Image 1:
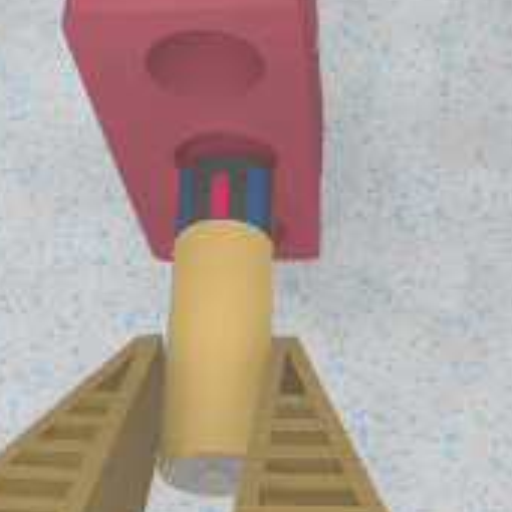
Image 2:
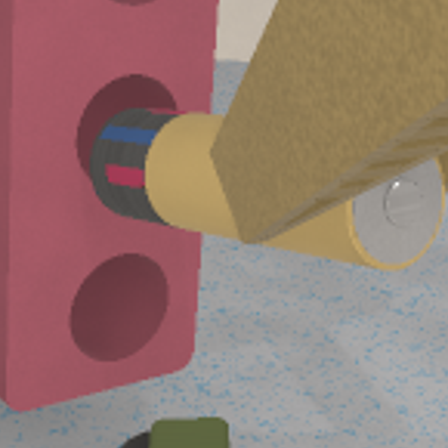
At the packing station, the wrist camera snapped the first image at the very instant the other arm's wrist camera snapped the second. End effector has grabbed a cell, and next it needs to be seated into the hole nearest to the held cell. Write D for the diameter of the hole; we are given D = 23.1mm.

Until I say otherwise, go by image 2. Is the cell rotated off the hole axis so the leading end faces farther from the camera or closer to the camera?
Farther
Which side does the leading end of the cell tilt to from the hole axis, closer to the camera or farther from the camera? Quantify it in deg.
Farther, 4 degrees
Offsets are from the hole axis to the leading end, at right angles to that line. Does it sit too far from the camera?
Yes.
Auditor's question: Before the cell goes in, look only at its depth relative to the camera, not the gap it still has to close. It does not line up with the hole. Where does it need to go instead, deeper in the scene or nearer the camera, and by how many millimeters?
Nearer the camera, 2 mm
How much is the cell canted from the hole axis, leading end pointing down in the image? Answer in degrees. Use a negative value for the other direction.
11
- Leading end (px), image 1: (227, 182)
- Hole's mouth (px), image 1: (225, 160)
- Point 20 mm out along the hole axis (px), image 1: (221, 243)
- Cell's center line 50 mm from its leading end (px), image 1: (217, 382)
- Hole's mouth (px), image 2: (129, 133)
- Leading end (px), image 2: (135, 162)
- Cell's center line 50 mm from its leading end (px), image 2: (310, 188)
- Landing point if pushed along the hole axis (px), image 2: (127, 158)
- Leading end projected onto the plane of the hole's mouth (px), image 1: (227, 170)
